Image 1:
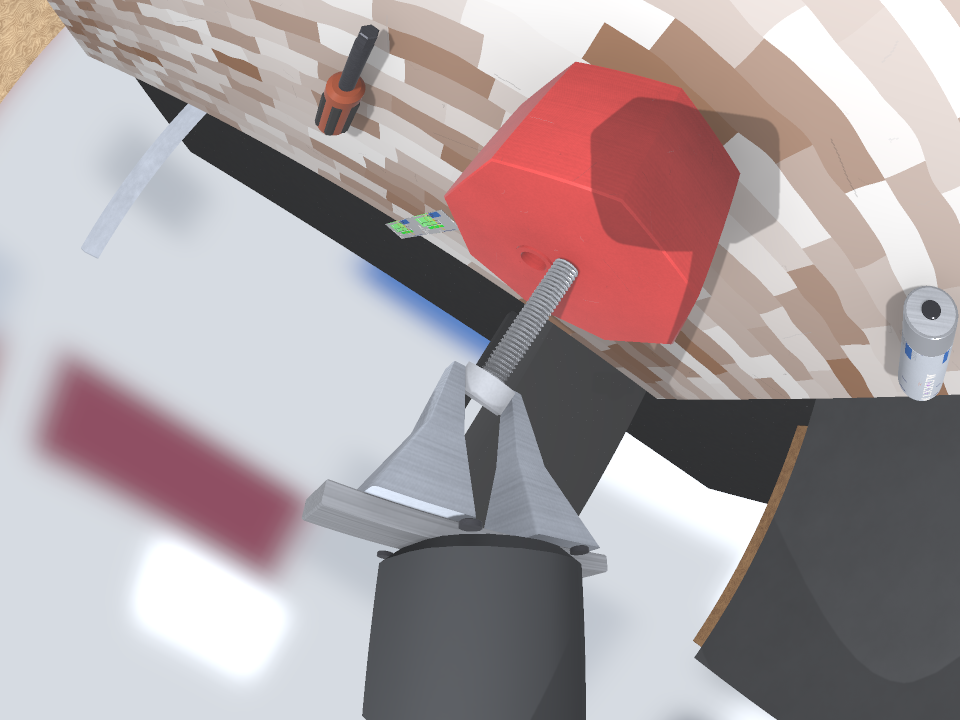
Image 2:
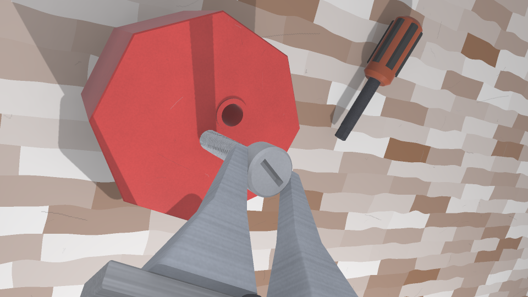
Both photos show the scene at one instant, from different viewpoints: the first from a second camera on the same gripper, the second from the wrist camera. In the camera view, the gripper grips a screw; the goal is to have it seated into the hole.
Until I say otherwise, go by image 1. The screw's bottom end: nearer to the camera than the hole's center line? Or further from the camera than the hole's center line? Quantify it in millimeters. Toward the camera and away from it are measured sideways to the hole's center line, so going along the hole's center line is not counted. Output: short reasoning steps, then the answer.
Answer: Image 1: tip at [567, 266], hole at [533, 261]
Image 2: tip at [208, 139], hole at [232, 115]
Let g be the gap along the axis, d the offset away from image 1's camera, and s the offset to the right in image 1
s ≈ 11.6 mm
In image 1 it looks -4.9 mm out along the axis: 0.9 g + 0.43 d - 0.02 s = -4.9
In image 2 it looks 16.1 mm across the axis (down is positive): -0.89 d + 0.46 s = 16.1
Solving: g = 0.6 mm, d = -12.1 mm
Answer: nearer, 12.1 mm
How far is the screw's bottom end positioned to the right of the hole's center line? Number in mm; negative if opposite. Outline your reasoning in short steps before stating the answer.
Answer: Tip at [567, 266], hole at [533, 261]
Gap along the axis ≈ 0.6 mm
Pushed straight in, it lands at [567, 265]
Its miss has a component of 31.3 px to the right
Scale that way ≈ 2.68 px/mm
Offset = 31.3 / 2.68 = 11.7 mm
Answer: 11.7
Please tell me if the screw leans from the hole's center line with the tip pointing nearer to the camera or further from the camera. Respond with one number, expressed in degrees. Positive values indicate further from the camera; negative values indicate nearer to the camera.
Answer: -5
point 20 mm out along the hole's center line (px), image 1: [507, 302]
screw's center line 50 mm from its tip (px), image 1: [488, 382]
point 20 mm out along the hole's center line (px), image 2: [250, 125]
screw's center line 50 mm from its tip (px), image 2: [261, 167]
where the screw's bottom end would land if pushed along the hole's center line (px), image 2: [208, 139]
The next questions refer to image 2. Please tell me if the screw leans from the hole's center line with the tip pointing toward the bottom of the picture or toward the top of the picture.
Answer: down
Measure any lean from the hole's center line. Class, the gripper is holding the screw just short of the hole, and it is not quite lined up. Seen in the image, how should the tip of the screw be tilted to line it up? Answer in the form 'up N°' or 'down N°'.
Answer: up 4°
